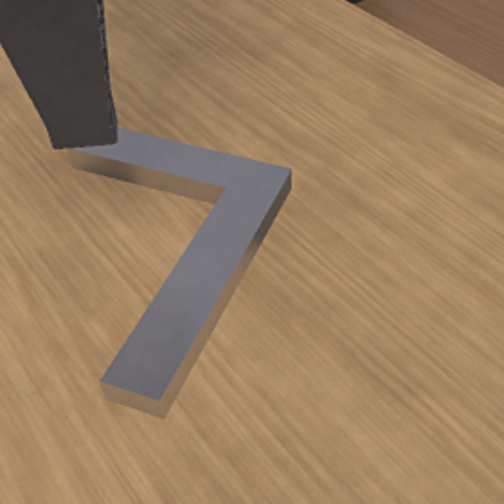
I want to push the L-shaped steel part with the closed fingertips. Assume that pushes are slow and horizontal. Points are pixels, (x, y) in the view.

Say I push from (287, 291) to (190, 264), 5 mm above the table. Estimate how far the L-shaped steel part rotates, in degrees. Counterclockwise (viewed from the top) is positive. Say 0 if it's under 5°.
-15
